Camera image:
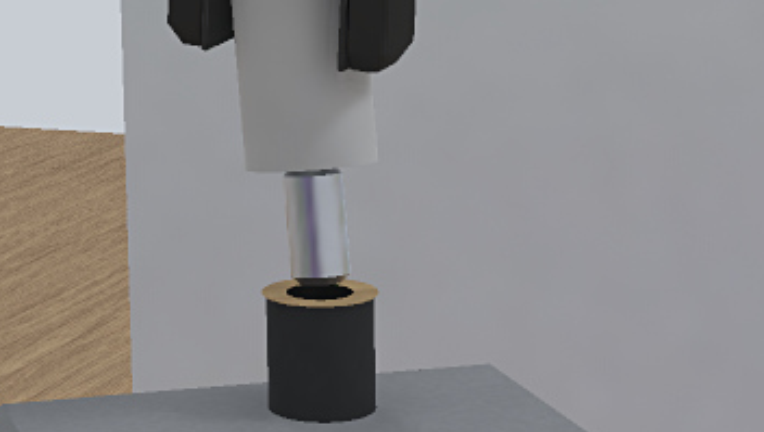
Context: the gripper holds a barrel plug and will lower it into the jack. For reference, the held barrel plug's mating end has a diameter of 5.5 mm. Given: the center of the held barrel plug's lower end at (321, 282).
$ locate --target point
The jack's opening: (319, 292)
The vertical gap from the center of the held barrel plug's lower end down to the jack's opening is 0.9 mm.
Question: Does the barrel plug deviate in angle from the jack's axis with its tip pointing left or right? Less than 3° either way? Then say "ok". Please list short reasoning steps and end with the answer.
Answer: Tip at (321, 282)
20 mm back along its center line: (303, 68)
If it were straight, that would be at (317, 70)
The difference has a component of 14.2 px left
At about 10.97 px/mm, that's 14.2 / 10.97 = 1.3 mm
Its back end leans asin(1.3 / 20) = 4° that way, so its tip points right
=> right

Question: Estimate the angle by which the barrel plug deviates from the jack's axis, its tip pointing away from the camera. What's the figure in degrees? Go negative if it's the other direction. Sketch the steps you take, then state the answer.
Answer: If it were straight, the barrel plug would be seen about 76° from end-on
It's seen about 83° from end-on
Its back end leans 83 - 76 = 7° farther from the camera, so its tip points closer to the camera
=> -7

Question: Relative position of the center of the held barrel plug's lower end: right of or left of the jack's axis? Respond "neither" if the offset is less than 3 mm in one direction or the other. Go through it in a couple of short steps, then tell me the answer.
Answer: Tip at (321, 282), jack at (319, 292)
Gap along the axis ≈ 0.9 mm
Pushed straight in, it lands at (321, 292)
Its miss has a component of 1.8 px right
Scale that way ≈ 10.89 px/mm
Offset = 1.8 / 10.89 = 0.2 mm
=> neither
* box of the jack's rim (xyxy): [286, 283, 353, 300]
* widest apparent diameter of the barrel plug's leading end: 42 px
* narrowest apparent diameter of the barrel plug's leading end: 5 px
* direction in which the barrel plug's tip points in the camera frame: [0.09, 1.00, 0.01]
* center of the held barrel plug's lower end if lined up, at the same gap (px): (319, 282)
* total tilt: 8°
